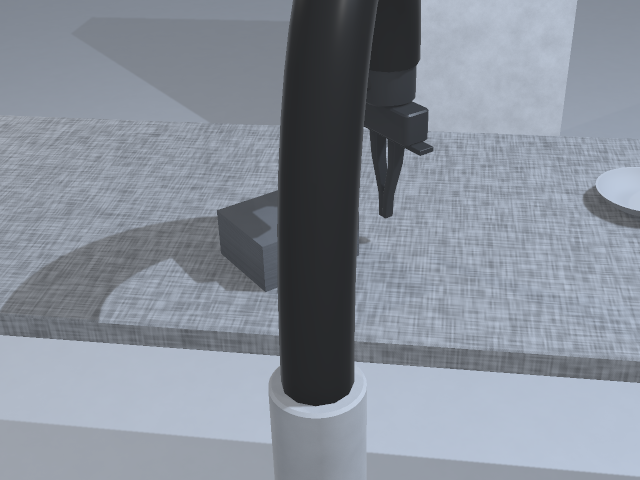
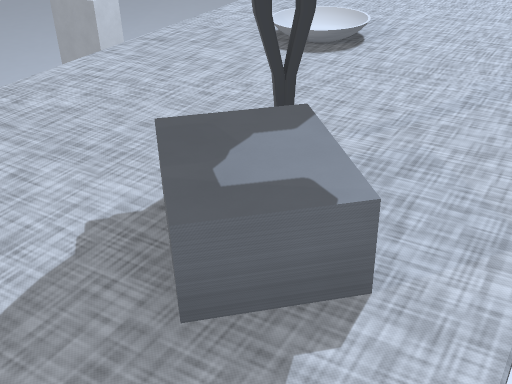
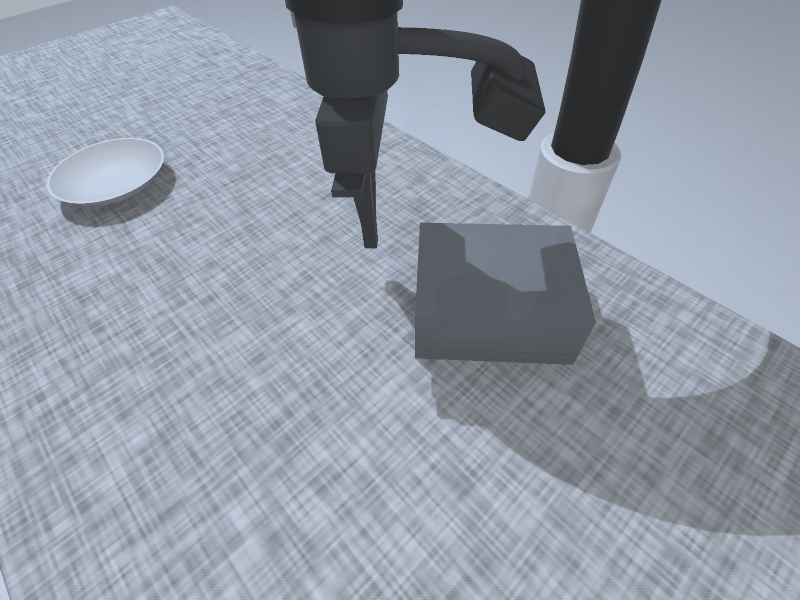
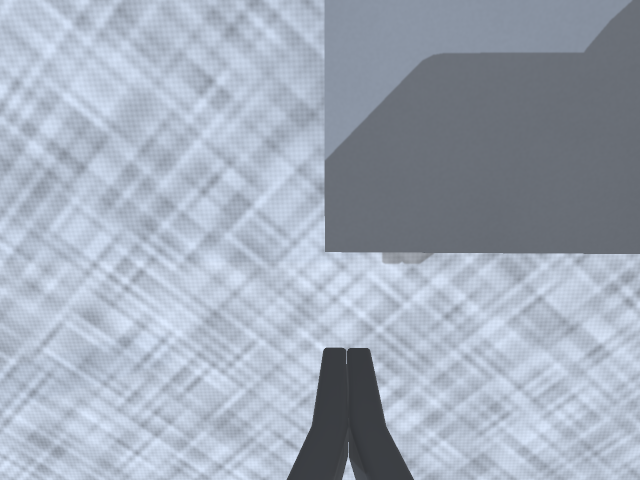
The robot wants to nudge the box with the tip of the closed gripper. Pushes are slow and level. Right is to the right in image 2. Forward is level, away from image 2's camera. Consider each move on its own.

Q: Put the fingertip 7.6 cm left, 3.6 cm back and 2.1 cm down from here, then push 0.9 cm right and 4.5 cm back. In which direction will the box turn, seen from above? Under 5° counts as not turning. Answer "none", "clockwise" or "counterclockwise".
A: counterclockwise

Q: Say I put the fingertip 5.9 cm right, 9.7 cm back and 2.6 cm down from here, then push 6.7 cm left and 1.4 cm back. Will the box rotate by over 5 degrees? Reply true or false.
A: false

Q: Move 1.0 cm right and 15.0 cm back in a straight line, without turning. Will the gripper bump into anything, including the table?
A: Yes.

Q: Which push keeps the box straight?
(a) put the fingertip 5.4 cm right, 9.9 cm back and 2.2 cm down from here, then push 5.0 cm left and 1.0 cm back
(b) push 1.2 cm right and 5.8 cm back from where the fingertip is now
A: (a)

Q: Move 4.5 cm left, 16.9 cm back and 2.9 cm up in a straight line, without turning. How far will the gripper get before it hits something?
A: About 4.3 cm

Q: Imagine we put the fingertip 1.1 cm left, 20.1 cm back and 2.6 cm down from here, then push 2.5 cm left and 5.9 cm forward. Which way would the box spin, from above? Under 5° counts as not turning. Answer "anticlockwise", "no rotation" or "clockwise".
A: clockwise

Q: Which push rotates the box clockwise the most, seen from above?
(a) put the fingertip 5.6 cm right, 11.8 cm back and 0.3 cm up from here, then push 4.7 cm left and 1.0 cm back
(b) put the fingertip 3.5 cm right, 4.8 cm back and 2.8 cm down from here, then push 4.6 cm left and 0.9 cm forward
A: (a)

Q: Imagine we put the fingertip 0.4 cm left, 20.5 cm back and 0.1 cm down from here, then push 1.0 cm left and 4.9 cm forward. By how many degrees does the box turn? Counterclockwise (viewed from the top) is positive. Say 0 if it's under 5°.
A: 0

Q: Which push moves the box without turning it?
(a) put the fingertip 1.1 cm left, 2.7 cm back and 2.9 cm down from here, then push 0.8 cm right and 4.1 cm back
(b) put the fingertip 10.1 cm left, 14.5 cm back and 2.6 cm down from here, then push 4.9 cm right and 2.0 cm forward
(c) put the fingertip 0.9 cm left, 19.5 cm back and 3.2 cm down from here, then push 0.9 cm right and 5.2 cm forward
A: (b)

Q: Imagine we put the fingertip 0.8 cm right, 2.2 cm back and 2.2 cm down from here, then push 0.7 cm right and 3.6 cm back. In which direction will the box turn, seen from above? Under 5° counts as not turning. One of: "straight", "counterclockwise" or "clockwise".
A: clockwise

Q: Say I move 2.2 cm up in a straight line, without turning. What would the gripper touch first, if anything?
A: Nothing

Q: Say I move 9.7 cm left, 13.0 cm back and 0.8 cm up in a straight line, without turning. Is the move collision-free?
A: No

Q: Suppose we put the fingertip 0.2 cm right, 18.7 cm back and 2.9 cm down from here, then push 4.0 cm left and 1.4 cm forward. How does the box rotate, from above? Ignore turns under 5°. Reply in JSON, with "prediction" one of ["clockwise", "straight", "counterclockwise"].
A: {"prediction": "clockwise"}

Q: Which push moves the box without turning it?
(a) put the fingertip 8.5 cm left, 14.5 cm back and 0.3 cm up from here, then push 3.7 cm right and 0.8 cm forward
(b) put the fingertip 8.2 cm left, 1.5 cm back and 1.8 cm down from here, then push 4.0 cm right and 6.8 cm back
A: (b)
